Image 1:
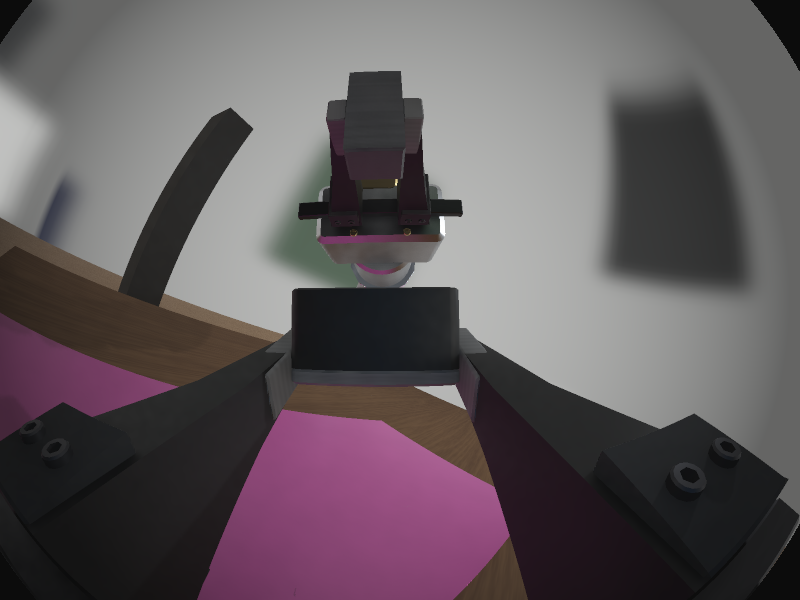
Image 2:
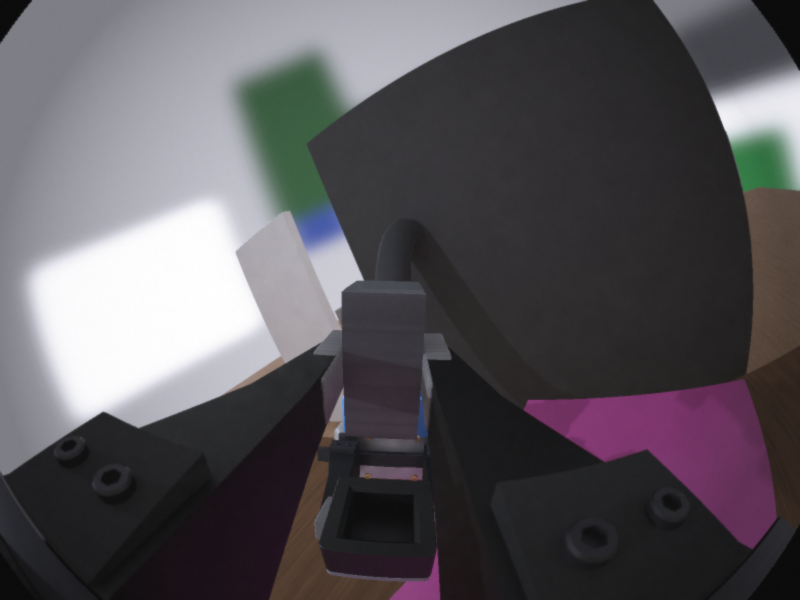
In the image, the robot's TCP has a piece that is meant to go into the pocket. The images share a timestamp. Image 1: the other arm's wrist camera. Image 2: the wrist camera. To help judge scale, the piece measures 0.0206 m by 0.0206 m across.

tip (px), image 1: x=375, y=166
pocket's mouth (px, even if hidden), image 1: x=377, y=297
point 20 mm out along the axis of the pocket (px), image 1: x=377, y=236
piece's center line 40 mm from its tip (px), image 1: x=375, y=92
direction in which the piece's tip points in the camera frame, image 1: [0.02, 0.99, -0.13]
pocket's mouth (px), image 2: x=380, y=512
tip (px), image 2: x=383, y=421
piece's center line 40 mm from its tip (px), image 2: x=385, y=297
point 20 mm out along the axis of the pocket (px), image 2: x=380, y=480
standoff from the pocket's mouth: 47.1 mm
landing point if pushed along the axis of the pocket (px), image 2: x=384, y=512
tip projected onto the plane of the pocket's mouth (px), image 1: x=373, y=297

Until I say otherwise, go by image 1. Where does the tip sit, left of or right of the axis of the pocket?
left

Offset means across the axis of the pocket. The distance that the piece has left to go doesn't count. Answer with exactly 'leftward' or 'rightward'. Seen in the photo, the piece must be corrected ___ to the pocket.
rightward

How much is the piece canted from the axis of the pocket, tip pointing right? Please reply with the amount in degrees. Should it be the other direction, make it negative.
+1

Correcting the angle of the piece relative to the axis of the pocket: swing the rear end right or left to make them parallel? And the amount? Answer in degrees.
right, 1 deg
